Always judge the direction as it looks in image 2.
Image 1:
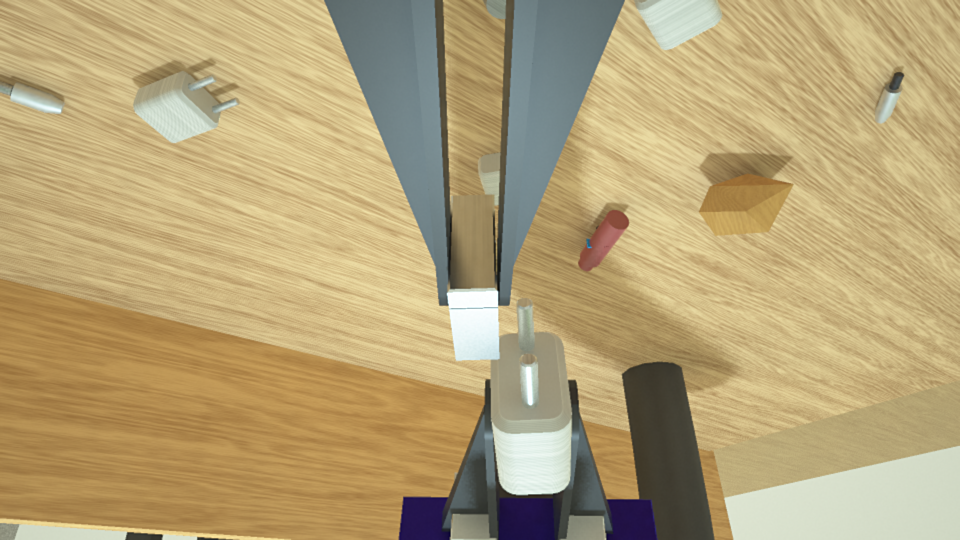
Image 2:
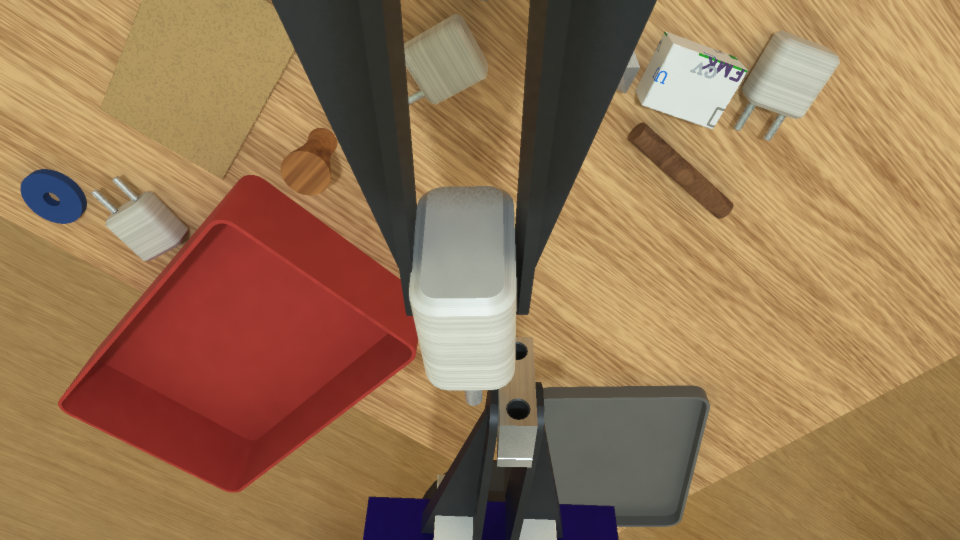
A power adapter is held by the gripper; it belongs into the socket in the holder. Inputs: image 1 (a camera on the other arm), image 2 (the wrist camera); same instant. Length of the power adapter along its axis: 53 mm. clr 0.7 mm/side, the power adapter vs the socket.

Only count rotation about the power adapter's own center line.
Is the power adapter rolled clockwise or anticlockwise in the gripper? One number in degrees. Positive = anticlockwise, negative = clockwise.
-2
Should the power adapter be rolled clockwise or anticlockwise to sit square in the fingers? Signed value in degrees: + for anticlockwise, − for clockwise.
2
